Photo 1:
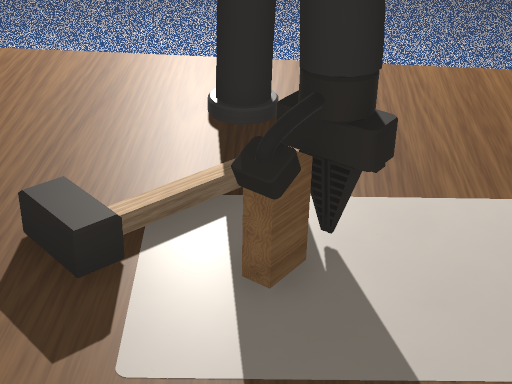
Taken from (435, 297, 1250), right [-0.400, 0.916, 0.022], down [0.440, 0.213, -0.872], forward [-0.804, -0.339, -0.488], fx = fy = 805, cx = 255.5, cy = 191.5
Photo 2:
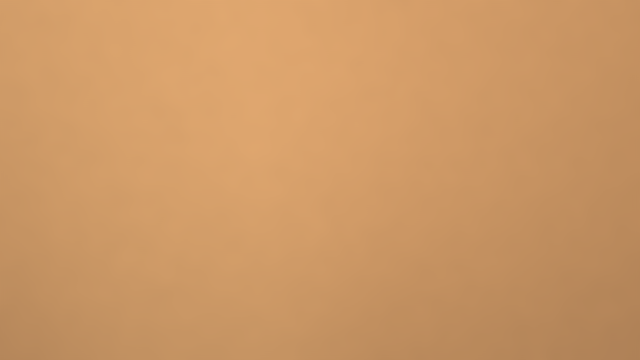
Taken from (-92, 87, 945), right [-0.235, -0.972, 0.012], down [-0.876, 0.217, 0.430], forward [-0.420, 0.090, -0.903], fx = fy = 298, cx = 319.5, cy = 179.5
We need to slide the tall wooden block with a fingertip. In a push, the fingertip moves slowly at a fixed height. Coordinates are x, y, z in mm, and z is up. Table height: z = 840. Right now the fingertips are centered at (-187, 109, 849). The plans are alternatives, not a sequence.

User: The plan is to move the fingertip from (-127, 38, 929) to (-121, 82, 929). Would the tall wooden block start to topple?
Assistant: Yes.

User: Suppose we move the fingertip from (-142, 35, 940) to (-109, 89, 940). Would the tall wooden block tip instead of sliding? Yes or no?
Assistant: Yes
